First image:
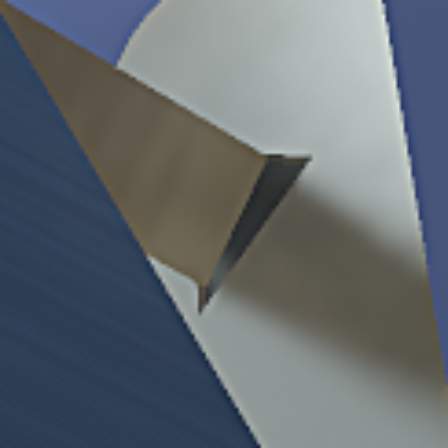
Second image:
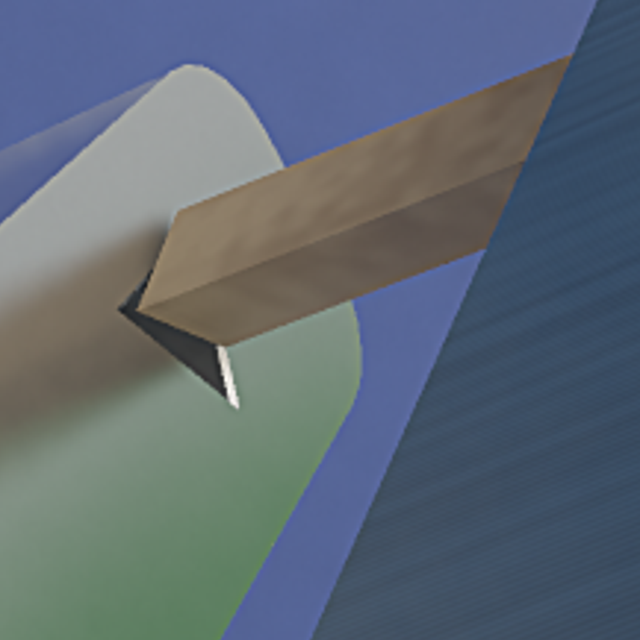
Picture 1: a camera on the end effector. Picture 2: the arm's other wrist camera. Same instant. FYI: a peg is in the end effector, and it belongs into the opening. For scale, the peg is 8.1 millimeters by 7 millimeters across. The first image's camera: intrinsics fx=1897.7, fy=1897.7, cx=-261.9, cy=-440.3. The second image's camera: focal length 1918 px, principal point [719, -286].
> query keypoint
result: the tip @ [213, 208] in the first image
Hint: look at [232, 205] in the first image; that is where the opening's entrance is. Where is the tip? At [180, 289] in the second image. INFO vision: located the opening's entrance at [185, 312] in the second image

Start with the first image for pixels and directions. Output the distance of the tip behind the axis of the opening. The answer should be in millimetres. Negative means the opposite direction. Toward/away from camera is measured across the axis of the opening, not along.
+1.0

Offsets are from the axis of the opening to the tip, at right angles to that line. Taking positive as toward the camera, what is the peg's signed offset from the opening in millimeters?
-1.0 mm

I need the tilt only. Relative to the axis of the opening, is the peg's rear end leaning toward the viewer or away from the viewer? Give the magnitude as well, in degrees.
Toward, 2.5°

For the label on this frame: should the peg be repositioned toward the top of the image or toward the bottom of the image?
Top

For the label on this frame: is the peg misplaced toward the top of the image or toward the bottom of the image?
Bottom

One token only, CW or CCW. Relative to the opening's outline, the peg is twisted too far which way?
CCW

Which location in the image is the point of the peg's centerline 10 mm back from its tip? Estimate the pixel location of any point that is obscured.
[83, 134]

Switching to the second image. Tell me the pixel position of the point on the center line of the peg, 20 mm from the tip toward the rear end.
[500, 164]

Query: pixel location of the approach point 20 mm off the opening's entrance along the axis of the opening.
[502, 172]

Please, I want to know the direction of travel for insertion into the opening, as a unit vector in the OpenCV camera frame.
[-0.89, 0.42, 0.17]

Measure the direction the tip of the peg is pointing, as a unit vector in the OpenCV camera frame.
[-0.90, 0.39, 0.19]

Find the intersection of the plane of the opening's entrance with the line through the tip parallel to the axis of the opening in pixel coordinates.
[176, 291]

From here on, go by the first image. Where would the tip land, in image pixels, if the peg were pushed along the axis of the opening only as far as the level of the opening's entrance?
[217, 210]

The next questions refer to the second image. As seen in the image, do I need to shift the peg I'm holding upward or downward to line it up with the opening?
downward

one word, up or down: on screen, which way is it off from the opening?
up
